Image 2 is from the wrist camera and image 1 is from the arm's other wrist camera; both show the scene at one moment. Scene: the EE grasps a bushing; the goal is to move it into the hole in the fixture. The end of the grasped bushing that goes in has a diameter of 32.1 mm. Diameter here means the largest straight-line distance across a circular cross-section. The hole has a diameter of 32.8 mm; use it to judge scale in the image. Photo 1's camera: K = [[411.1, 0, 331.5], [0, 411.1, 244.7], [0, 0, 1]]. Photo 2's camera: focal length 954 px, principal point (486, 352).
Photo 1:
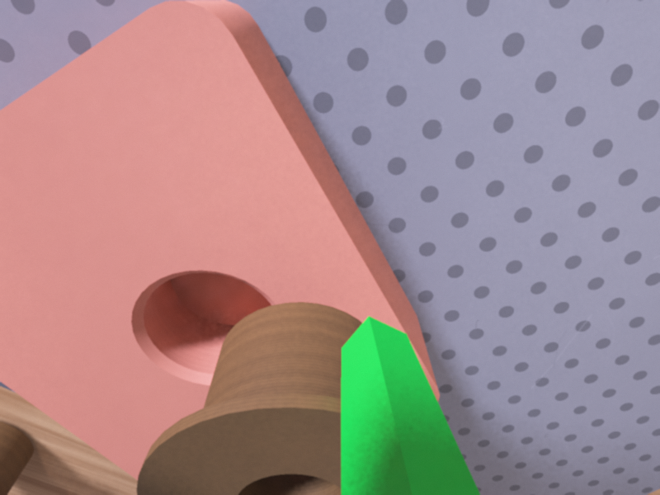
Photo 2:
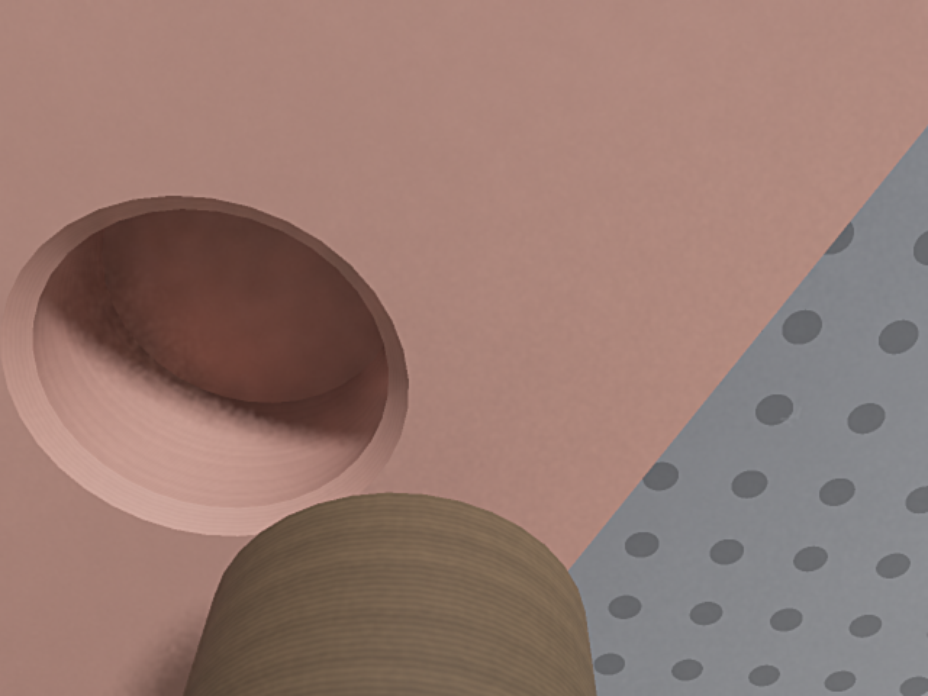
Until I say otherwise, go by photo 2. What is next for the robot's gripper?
Move the bushing 0.021 m left and 0.010 m to the near side. Then guide it straight in.
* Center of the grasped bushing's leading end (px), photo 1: (301, 365)
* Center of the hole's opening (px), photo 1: (210, 333)
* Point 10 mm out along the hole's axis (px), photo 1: (199, 365)
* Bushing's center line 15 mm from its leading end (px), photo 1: (297, 434)
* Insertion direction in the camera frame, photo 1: [-0.01, -0.51, 0.86]
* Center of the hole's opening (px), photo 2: (208, 384)
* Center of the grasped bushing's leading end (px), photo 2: (400, 638)
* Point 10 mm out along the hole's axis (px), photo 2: (179, 449)
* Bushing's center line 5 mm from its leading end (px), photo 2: (396, 686)
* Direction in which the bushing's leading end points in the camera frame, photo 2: [-0.01, -0.51, 0.86]
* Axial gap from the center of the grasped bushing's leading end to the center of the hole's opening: 0.016 m
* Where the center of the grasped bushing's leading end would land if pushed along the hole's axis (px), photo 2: (410, 513)
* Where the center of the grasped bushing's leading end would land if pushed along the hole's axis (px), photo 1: (305, 311)
